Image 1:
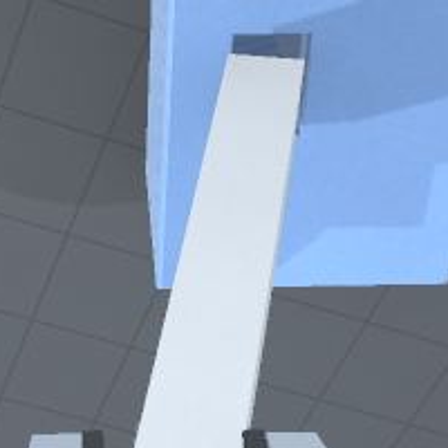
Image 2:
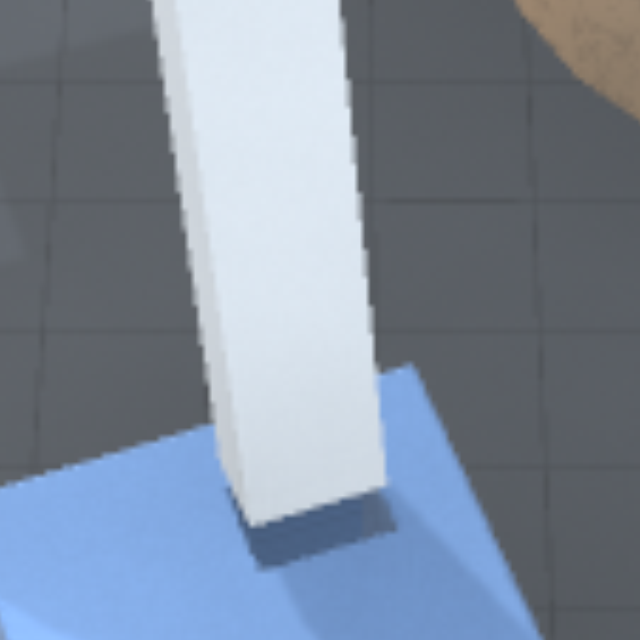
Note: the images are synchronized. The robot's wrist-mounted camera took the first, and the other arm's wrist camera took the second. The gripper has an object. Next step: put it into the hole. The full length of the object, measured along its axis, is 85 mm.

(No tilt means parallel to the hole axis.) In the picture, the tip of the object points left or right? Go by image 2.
right
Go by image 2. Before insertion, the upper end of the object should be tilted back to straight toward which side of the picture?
Right
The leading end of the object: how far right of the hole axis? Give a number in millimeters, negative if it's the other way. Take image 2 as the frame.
-0.8
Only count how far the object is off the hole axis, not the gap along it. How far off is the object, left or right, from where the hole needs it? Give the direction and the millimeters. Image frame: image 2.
0.8 mm left
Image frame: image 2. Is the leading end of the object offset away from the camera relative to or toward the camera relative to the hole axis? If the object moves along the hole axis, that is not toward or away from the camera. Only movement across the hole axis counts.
Away
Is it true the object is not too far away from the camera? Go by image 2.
No
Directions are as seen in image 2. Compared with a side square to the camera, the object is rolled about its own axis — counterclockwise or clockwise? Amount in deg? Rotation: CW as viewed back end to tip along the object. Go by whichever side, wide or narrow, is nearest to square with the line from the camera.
Counterclockwise, 14°
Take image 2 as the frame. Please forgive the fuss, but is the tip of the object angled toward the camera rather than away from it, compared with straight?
Yes
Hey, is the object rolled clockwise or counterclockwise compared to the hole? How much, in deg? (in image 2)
0°
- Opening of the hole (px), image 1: (267, 86)
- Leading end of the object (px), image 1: (261, 107)
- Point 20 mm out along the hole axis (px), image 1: (287, 173)
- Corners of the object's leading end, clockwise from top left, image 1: (228, 53), (304, 59), (292, 158), (220, 151)
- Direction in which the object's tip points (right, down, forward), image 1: [0.21, -0.70, 0.68]
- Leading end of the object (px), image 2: (302, 473)
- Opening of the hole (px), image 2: (312, 508)
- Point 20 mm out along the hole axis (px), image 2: (309, 377)
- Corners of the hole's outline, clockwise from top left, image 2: (227, 489), (363, 448), (398, 527), (260, 570)
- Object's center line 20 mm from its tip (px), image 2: (282, 307)
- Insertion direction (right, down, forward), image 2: [0.00, 0.59, 0.81]
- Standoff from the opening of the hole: 4.2 mm
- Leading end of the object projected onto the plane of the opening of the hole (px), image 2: (303, 499)
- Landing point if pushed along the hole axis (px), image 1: (257, 90)
